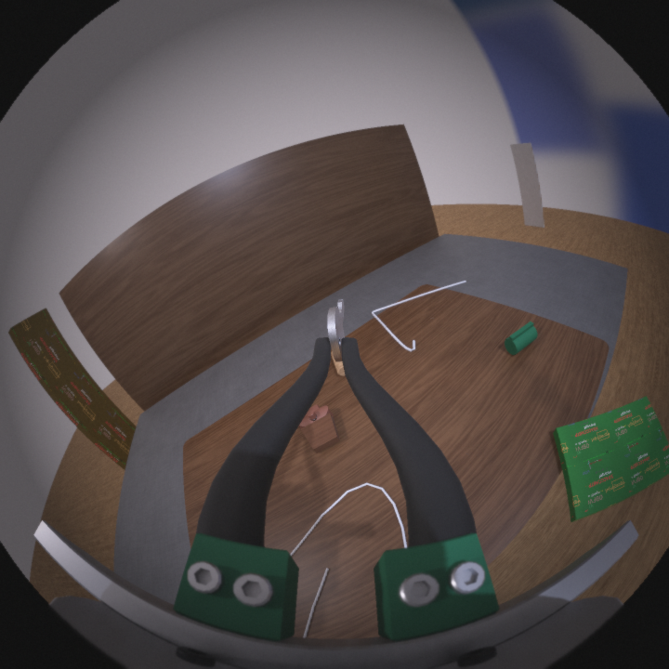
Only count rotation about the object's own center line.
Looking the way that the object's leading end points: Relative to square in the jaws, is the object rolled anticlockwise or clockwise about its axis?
anticlockwise
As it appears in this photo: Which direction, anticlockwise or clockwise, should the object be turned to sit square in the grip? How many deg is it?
clockwise, 11 degrees
